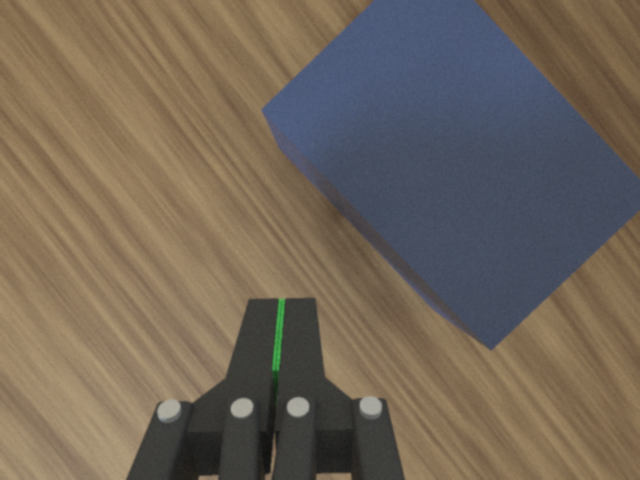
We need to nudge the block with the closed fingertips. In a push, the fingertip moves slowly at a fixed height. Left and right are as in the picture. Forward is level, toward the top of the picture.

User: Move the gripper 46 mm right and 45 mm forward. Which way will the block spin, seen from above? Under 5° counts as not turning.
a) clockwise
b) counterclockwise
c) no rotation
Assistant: c

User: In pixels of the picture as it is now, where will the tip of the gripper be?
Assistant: (439, 167)
